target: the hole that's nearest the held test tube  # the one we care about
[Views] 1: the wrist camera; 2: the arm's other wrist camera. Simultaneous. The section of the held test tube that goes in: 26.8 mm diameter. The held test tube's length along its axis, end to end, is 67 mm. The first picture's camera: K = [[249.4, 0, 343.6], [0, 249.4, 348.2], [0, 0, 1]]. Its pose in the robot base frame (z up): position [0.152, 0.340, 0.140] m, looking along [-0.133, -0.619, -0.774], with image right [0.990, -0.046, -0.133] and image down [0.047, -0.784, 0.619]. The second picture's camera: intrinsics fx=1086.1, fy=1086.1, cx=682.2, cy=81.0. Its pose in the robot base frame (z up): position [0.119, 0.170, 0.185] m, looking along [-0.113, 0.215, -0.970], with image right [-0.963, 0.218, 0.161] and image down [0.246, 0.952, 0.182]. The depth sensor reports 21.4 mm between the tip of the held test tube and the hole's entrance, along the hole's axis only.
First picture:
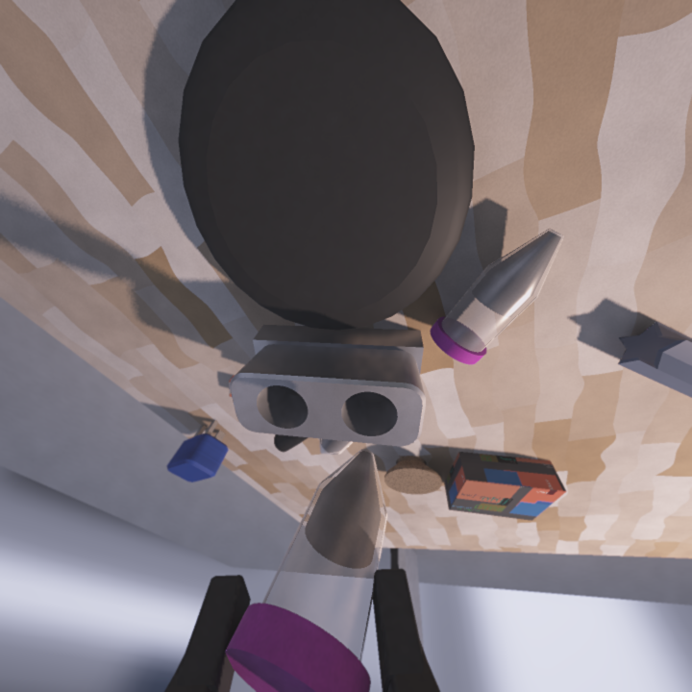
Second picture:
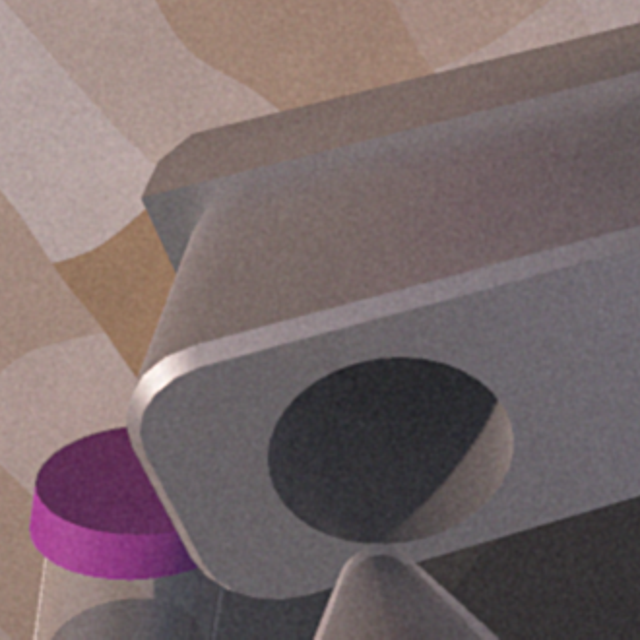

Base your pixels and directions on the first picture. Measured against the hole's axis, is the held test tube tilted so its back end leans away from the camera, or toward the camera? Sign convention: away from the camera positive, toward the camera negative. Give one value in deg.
-1

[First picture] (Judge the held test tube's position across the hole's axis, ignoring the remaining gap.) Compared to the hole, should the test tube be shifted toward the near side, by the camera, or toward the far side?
Toward the near side, 4.3 mm.

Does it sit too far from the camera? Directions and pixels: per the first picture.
Yes.

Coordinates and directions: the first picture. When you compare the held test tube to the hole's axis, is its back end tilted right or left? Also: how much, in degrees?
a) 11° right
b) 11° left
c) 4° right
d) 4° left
b

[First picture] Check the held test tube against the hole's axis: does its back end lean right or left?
left
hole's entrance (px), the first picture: [369, 415]
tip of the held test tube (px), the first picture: [366, 454]
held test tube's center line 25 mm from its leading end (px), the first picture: [349, 507]
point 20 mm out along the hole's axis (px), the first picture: [366, 445]
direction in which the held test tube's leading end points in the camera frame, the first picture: [0.32, -0.39, 0.86]
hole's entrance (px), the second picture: [393, 454]
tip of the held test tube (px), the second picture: [374, 571]
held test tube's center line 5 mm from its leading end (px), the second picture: [381, 609]
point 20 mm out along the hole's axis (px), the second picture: [387, 589]
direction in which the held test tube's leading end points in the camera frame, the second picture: [-0.38, -0.36, 0.85]
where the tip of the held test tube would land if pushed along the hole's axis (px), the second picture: [382, 428]
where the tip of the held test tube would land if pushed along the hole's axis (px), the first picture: [368, 421]
